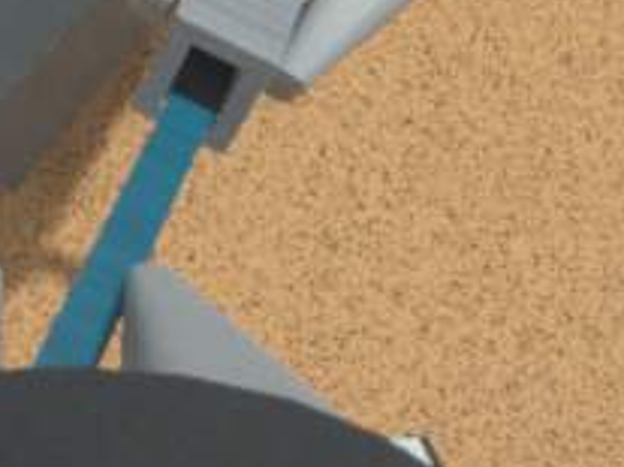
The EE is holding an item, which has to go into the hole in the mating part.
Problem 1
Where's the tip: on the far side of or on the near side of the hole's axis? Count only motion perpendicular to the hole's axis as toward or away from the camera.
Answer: Far side
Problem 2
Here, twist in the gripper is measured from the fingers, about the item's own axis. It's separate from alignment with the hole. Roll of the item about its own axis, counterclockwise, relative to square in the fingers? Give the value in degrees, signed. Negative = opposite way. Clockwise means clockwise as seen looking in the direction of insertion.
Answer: -14.9
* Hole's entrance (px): [201, 88]
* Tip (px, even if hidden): [179, 127]
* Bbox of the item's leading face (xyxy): [149, 94, 210, 159]
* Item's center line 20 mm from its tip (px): [135, 219]
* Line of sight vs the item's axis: 45.7 degrees
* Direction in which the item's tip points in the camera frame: [0.37, -0.61, 0.71]
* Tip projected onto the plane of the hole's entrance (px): [194, 95]
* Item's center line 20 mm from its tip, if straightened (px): [135, 219]
